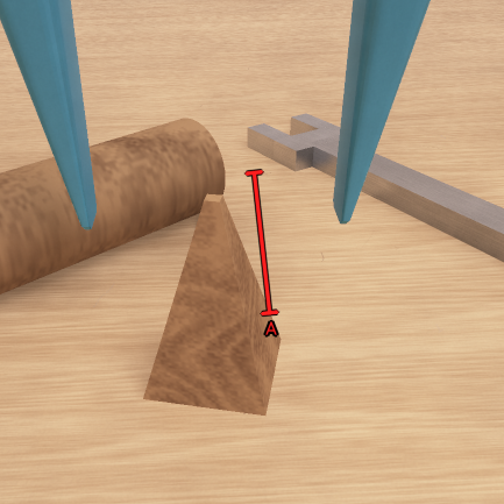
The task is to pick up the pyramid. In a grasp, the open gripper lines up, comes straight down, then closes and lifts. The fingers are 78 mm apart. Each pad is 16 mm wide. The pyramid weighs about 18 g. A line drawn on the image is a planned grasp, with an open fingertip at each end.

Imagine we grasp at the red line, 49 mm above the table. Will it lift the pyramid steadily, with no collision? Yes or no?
No
